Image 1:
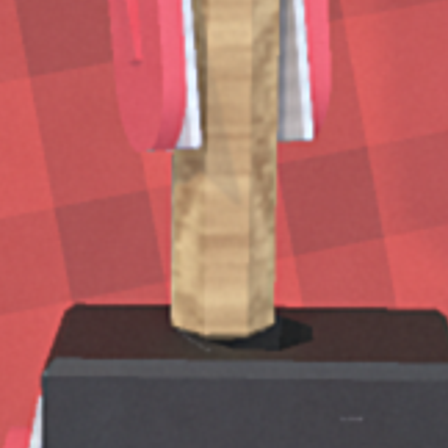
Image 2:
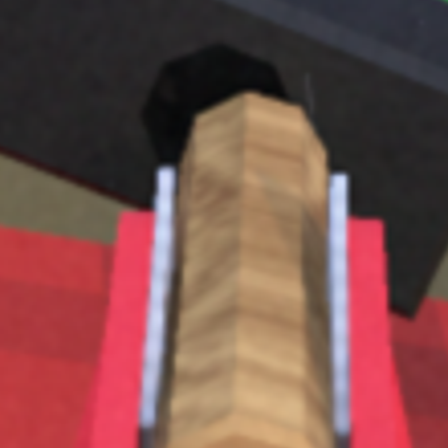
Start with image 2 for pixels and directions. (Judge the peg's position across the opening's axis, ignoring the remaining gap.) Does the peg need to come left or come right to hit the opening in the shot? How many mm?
Left, 2.5 mm
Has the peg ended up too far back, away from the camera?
Yes
